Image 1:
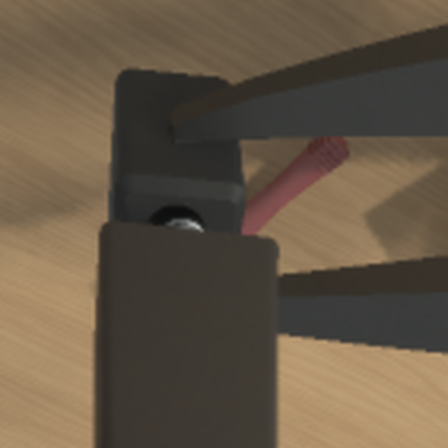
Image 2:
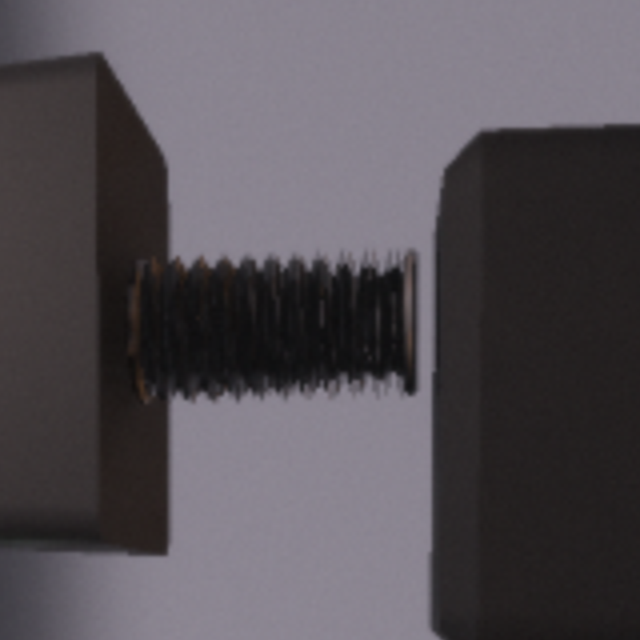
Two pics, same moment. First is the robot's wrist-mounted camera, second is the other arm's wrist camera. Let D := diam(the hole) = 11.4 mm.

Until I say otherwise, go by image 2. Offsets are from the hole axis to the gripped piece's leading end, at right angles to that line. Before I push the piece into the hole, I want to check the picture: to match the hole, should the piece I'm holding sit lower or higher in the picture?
higher
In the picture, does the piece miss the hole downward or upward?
It misses downward in the picture.
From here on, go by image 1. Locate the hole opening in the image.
(175, 233)
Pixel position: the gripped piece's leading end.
(181, 242)
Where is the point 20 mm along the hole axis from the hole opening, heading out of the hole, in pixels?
(178, 301)
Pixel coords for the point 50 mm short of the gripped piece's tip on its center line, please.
(181, 432)
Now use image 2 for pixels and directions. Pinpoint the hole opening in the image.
(437, 312)
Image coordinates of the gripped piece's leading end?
(417, 322)
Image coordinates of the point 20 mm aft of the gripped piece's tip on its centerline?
(119, 332)
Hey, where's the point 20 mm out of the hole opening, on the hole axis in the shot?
(140, 319)
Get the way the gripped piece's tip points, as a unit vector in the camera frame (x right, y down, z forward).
[0.98, 0.01, -0.18]
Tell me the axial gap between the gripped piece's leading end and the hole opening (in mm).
1.3 mm
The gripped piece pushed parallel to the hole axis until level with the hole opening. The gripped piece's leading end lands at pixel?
(438, 322)
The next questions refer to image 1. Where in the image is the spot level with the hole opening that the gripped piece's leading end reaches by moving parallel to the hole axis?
(180, 238)
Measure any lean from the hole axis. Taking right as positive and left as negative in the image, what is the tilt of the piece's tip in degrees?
1.9°
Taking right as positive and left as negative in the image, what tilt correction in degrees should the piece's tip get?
-1.9°
